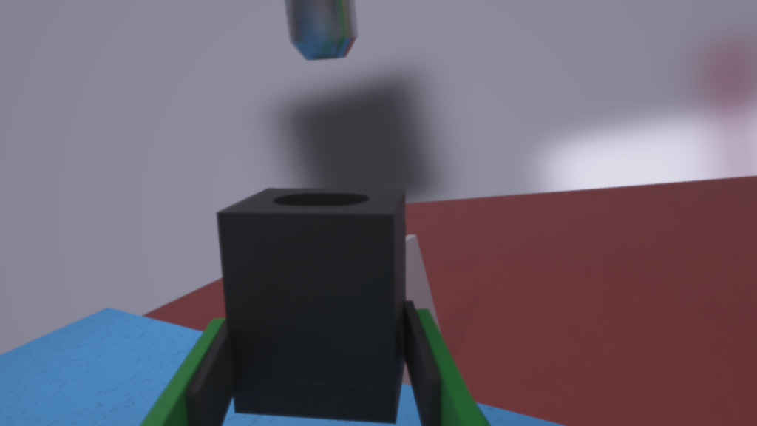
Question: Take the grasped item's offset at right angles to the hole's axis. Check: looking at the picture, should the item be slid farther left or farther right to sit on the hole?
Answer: Farther left
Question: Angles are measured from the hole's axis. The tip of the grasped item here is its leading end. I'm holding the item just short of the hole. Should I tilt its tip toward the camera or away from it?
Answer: Toward the camera.
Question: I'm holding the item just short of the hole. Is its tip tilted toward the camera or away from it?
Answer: Away from the camera.
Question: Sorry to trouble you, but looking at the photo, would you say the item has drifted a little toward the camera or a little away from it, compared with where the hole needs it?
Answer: away
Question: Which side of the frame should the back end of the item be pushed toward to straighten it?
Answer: Right
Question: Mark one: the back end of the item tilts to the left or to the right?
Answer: left
